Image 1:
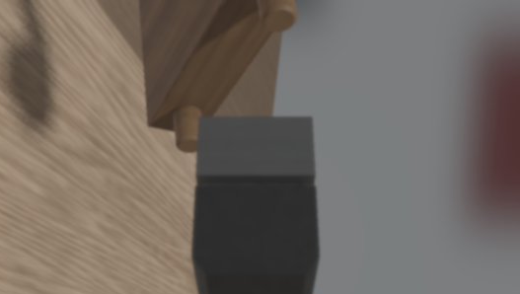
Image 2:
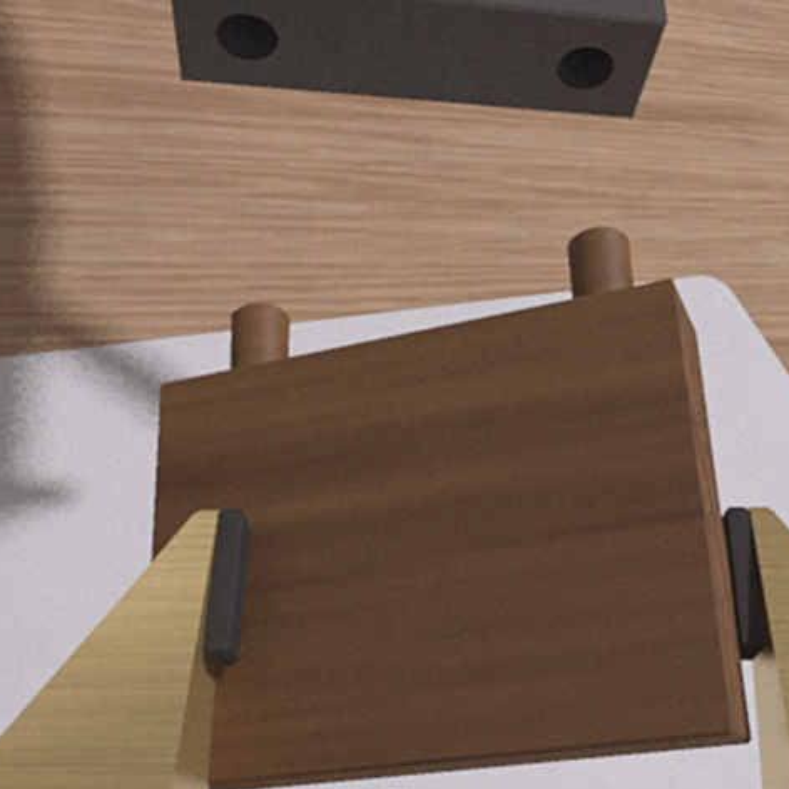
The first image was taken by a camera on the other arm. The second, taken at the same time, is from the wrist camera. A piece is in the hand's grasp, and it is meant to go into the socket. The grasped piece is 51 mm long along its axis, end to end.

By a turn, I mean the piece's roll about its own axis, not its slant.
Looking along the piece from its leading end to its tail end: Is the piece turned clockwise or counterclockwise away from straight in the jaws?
Clockwise

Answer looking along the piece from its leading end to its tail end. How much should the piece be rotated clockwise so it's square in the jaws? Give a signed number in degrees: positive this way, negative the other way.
-19.8

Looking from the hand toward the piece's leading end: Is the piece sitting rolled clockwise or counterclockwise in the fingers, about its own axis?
Counterclockwise

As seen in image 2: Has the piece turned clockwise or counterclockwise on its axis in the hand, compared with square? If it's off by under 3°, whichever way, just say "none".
Counterclockwise
